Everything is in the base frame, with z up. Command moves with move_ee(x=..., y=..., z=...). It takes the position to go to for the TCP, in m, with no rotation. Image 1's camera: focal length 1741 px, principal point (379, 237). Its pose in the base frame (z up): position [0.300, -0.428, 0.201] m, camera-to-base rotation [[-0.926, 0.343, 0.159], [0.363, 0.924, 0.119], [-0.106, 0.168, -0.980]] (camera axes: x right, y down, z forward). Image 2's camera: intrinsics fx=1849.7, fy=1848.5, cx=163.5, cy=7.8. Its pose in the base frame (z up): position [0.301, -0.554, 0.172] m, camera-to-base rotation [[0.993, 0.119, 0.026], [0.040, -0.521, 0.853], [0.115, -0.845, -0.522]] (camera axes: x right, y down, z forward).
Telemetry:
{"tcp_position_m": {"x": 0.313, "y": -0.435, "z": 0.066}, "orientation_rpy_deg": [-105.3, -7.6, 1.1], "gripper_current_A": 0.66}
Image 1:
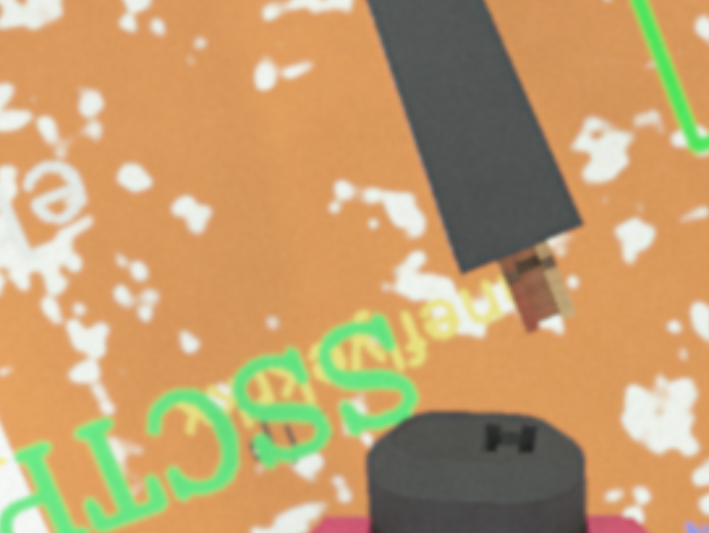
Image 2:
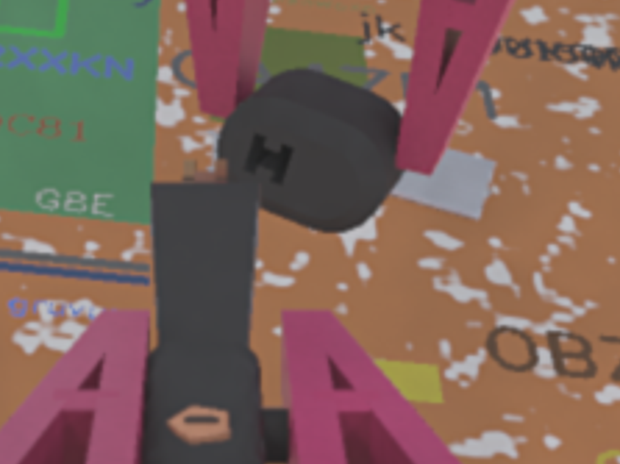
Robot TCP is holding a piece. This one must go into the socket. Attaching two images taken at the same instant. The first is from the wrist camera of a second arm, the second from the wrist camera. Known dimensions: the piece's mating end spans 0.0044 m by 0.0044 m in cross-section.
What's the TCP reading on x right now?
0.313
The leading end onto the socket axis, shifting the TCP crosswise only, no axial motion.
move_ee(x=0.316, y=-0.436, z=0.066)
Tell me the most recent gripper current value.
0.66 A
